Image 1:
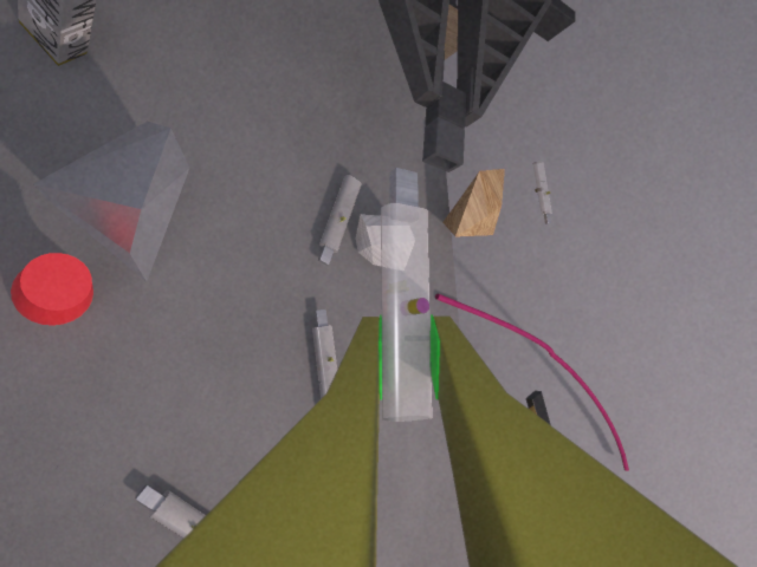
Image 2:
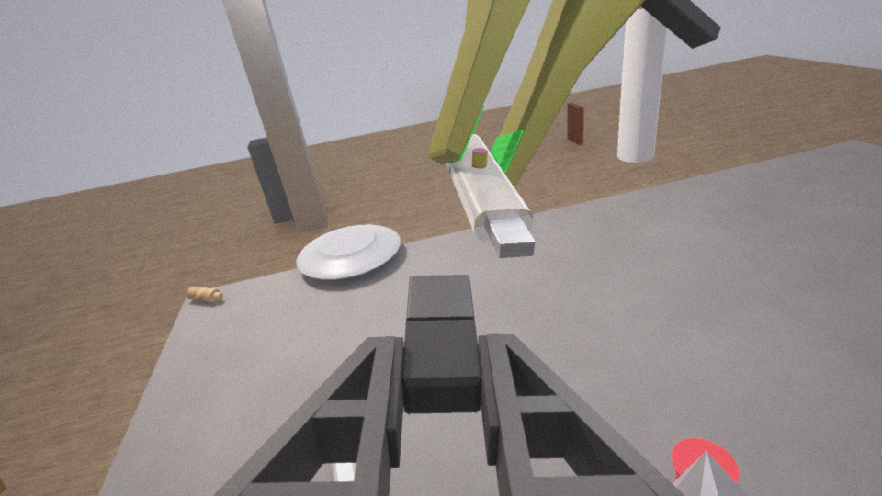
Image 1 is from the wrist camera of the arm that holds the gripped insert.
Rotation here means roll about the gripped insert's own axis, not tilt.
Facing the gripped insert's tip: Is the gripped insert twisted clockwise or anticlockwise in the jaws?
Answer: Anticlockwise
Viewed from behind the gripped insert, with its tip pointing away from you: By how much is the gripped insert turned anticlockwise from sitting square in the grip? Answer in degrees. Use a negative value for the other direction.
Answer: -31
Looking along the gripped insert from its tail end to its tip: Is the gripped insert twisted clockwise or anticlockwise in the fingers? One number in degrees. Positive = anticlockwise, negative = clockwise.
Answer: -31
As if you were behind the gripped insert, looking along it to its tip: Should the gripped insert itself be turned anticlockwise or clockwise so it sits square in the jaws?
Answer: Anticlockwise
